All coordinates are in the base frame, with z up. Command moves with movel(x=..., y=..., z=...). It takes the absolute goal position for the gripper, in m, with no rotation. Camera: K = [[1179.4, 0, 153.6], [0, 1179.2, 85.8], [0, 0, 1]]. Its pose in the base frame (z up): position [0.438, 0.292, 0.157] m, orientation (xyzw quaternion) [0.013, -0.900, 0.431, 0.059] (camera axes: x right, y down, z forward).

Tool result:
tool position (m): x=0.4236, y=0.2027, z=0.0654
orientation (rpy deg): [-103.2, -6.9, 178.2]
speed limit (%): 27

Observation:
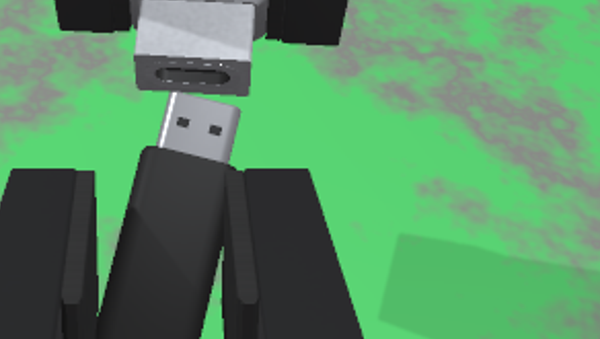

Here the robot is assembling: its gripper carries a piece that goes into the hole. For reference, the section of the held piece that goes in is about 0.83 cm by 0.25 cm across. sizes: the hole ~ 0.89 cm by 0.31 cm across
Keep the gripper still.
movel(x=0.4236, y=0.2027, z=0.0654)
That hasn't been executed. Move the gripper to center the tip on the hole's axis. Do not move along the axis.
movel(x=0.4249, y=0.2012, z=0.0614)
